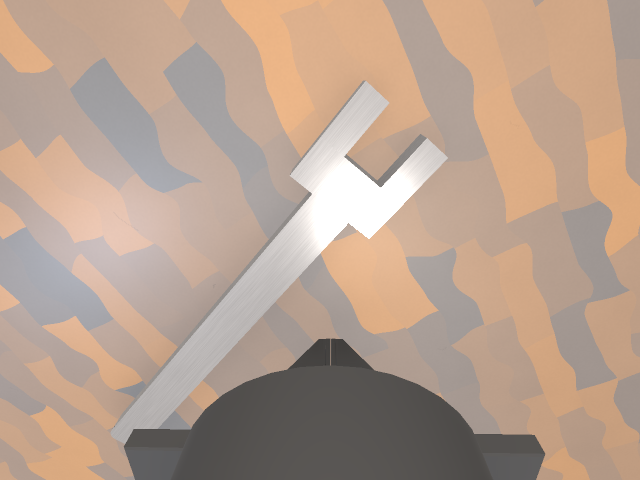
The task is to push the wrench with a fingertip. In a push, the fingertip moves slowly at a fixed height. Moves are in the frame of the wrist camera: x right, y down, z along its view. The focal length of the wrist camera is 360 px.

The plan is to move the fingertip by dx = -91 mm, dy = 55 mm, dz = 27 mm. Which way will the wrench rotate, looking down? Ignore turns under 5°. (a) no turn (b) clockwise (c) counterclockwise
a

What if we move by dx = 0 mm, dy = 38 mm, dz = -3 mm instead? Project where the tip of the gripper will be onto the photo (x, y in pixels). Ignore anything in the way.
(331, 446)
